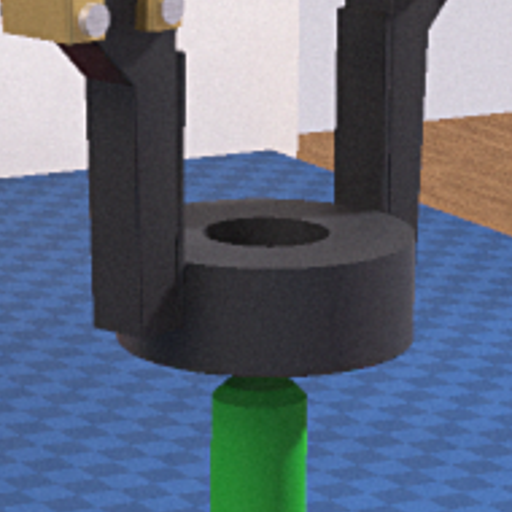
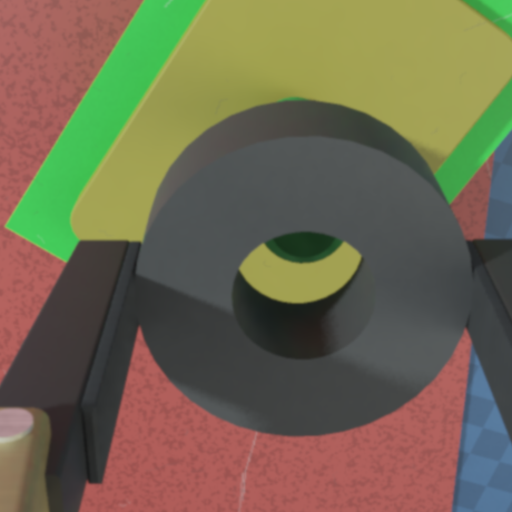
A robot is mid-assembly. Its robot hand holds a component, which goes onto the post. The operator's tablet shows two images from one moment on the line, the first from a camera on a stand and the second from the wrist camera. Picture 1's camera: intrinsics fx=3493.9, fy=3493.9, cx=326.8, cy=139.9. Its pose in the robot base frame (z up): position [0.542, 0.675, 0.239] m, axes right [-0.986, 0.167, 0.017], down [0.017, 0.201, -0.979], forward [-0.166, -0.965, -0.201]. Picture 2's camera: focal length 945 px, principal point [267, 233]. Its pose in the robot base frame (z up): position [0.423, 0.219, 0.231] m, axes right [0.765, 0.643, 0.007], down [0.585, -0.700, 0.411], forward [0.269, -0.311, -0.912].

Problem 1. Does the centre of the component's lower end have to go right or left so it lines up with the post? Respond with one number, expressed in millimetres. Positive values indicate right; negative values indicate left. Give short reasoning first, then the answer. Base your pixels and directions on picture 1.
Leading end at [265, 337], post at [259, 382]
Gap along the axis ≈ 6.6 mm
Pushed straight on, it lands at [264, 380]
Its miss has a component of 4.8 px right
Scale that way ≈ 6.72 px/mm
Offset = 4.8 / 6.72 = 0.7 mm
Final answer: -0.7
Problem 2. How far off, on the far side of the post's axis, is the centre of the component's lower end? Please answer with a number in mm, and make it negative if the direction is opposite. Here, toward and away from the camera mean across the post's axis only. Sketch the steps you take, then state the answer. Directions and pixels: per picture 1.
Picture 1: leading end at [265, 337], post at [259, 382]
Picture 2: leading end at [298, 245], post at [304, 227]
Let g be the gap along the axis, d the offset away from picture 1's camera, and s the offset to the right in picture 1
s ≈ 0.7 mm
In picture 1 it looks 6.6 mm out along the axis: 0.96 g + 0.27 d = 6.6
In picture 2 it looks -1.1 mm across the axis (right is positive): -0.82 d - 0.57 s = -1.1
Solving: g = 6.6 mm, d = 0.9 mm
Final answer: 0.9
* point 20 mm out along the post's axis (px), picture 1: [261, 251]
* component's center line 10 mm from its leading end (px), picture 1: [265, 272]
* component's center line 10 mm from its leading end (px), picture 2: [301, 276]
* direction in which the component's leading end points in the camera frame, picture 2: [-0.01, -0.41, 0.91]
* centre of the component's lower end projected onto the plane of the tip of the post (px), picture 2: [296, 227]
